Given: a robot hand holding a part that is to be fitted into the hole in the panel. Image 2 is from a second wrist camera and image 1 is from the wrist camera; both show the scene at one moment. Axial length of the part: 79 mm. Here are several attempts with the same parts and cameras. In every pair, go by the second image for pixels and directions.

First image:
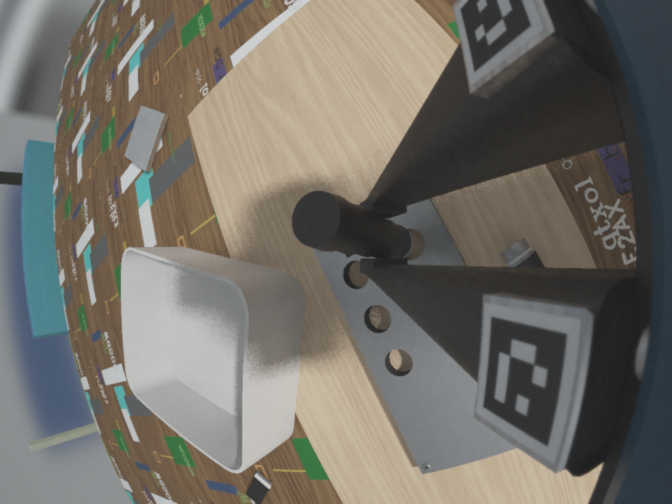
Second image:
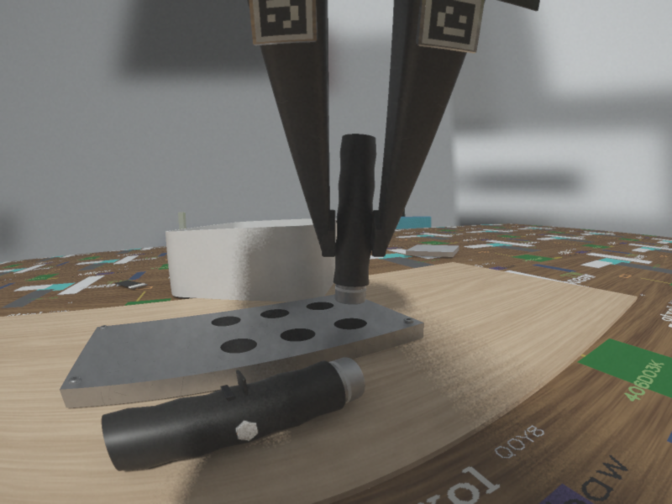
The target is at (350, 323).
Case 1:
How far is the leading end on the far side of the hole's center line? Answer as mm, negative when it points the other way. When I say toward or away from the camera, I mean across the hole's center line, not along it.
2.5
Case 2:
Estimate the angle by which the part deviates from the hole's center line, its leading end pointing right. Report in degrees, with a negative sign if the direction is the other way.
-5
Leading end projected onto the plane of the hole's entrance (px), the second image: (350, 321)
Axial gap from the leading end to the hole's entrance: 11.3 mm

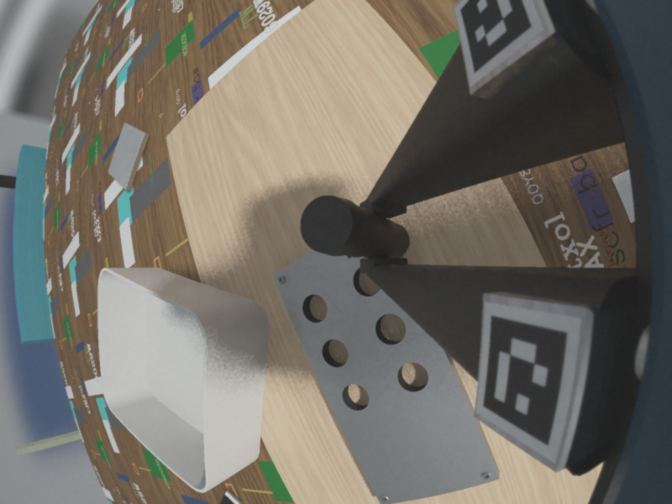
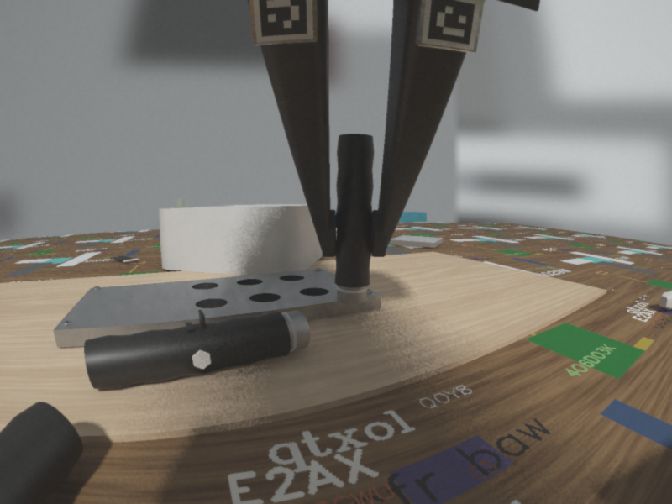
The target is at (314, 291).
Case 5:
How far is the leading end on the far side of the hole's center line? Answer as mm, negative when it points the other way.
-15.9
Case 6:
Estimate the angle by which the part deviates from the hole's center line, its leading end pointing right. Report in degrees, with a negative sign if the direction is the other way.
-1
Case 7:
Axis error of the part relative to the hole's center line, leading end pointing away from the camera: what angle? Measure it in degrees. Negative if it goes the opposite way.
2
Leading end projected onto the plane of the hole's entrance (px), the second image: (351, 300)
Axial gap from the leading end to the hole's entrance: 0.5 mm

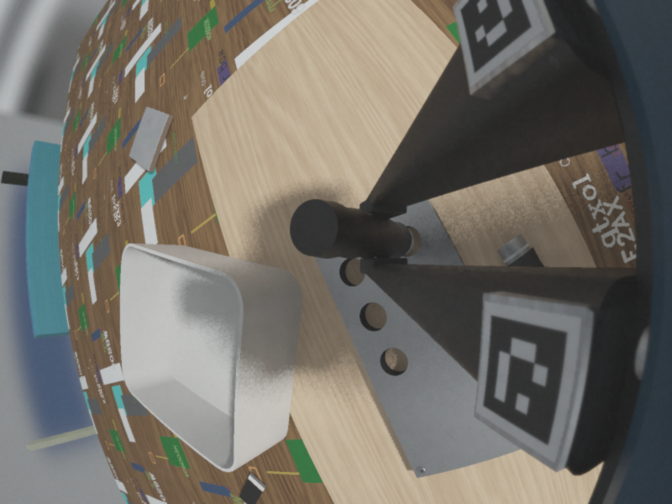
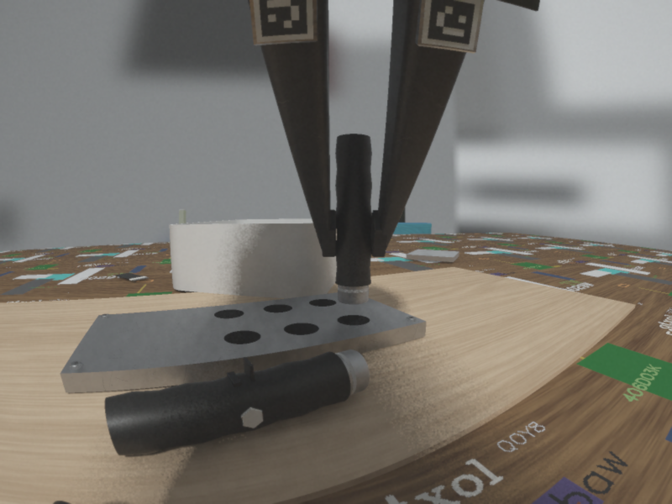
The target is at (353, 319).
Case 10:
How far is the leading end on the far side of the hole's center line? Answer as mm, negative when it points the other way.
0.3
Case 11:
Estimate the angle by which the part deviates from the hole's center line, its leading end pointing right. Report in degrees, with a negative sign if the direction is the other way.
0
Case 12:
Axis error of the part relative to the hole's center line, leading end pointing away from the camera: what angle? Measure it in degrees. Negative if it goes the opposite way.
0
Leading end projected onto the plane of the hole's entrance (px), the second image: (352, 319)
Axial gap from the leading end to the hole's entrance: 10.0 mm

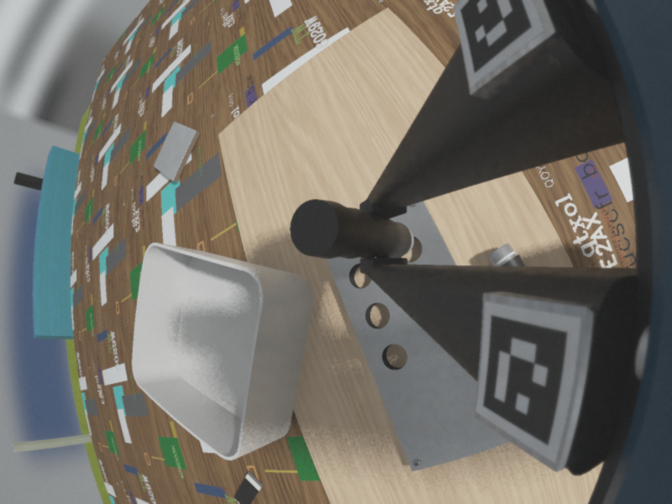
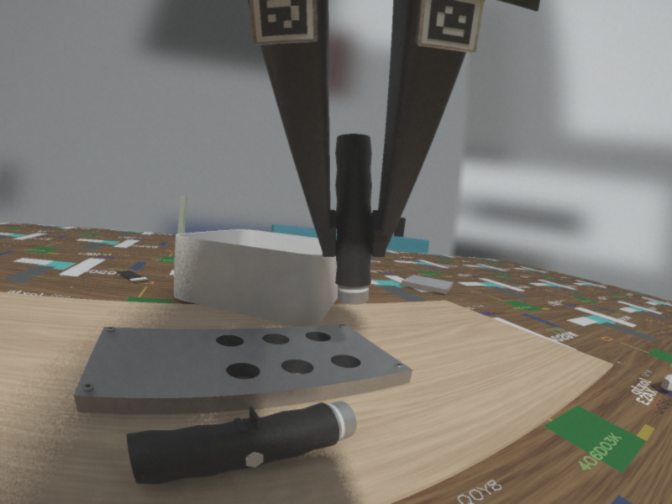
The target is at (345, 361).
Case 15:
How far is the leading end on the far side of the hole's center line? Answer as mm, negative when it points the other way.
-5.6
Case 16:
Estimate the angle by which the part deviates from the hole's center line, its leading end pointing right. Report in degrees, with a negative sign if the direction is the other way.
7
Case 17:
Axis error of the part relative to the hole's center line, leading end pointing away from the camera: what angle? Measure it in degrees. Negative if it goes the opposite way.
1
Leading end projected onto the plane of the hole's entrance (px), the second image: (344, 365)
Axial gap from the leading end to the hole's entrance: 35.8 mm
